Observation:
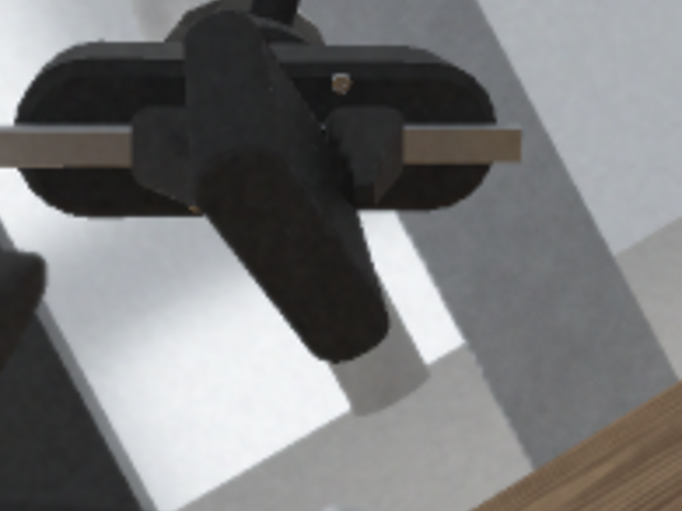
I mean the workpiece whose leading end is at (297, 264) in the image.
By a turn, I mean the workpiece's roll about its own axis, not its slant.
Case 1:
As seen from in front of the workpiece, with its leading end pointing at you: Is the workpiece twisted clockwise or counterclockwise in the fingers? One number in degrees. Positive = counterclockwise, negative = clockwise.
31.8
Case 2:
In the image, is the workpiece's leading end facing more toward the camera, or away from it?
toward
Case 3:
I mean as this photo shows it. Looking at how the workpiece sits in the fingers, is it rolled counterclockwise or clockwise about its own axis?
counterclockwise
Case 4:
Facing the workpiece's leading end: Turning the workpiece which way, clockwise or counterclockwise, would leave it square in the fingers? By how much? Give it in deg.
clockwise, 31.8°
